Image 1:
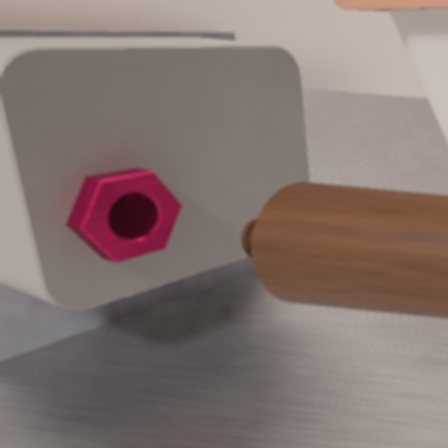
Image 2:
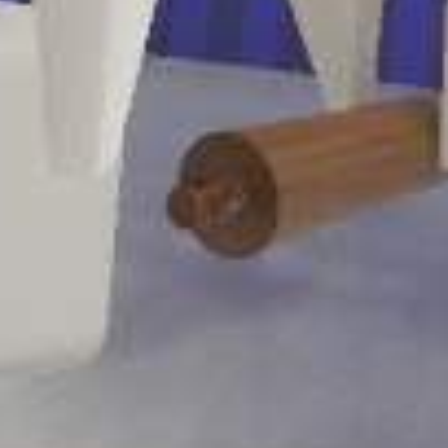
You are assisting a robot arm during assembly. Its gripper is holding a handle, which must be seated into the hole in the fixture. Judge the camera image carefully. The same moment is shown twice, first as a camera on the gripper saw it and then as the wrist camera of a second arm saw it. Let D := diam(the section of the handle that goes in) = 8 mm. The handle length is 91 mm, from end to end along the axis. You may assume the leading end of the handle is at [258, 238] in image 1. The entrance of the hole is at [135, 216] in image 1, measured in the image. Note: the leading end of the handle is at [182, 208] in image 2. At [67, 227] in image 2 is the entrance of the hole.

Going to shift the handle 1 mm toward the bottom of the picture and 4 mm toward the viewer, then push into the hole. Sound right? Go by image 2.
Not yet. Swing the handle's rear end 6.7° toward the bottom of the picture, pivoting on its leading end. Then make that move, and push it straight in.
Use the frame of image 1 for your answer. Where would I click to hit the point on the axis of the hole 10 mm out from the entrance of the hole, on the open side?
[168, 226]
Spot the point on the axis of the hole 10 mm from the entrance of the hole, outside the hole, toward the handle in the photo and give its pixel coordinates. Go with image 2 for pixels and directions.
[116, 222]
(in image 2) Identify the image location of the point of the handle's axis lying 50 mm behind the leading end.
[360, 159]
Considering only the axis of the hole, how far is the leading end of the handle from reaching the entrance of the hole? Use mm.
29 mm
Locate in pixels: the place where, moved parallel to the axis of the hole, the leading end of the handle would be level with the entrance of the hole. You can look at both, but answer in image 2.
[48, 220]
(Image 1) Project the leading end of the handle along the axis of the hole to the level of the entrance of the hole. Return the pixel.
[157, 211]
